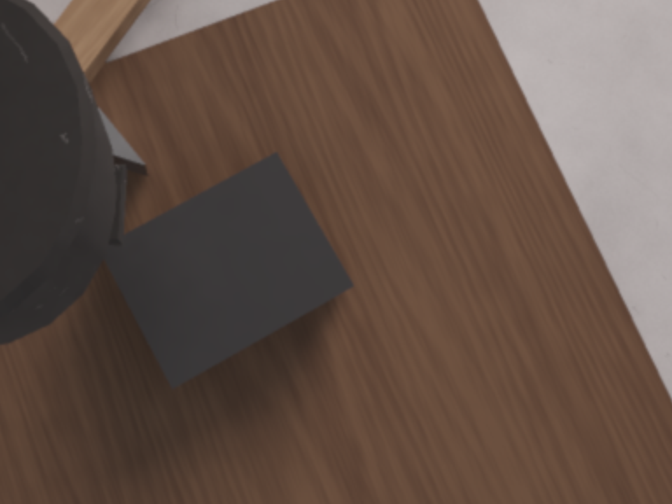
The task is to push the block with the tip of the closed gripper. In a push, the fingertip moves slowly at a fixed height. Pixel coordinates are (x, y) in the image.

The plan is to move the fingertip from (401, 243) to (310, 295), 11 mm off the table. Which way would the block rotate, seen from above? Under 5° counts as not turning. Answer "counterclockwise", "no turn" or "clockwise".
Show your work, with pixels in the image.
In the image, it goes mostly left.
The center of mass is at (224, 270).
The push's line passes below the center of mass.
Pushing left, below the center of mass, turns it clockwise.
Answer: clockwise
